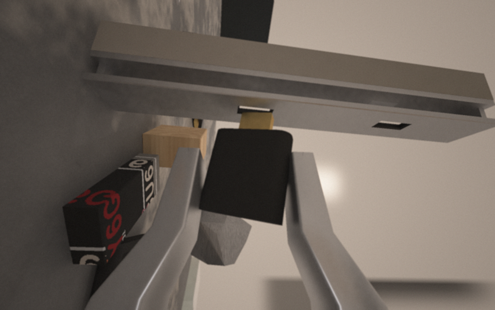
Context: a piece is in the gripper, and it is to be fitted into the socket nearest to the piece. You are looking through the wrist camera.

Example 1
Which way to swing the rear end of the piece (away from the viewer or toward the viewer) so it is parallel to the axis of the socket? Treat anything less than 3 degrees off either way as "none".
none
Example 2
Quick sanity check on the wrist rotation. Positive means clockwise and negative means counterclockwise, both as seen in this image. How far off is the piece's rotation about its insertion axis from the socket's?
-24.7°
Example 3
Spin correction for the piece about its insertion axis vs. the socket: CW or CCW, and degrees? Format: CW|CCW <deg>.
CW 24.7
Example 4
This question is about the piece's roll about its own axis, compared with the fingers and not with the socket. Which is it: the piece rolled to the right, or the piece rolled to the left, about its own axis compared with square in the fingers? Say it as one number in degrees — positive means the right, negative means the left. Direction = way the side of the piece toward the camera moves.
-18.6
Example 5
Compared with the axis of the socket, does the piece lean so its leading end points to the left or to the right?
right
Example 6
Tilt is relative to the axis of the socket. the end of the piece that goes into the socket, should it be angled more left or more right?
left
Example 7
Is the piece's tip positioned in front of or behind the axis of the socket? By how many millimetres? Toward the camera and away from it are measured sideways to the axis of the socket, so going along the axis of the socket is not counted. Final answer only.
1.4 mm in front
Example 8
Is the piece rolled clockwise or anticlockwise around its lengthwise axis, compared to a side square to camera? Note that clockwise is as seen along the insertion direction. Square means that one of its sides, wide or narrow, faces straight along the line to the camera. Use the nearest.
anticlockwise
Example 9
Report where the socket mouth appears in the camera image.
(254, 111)
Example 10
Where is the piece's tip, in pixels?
(258, 115)
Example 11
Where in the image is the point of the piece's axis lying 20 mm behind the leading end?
(250, 154)
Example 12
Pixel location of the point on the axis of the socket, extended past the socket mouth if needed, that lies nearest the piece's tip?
(254, 116)
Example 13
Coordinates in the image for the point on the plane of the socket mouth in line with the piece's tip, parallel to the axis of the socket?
(258, 110)
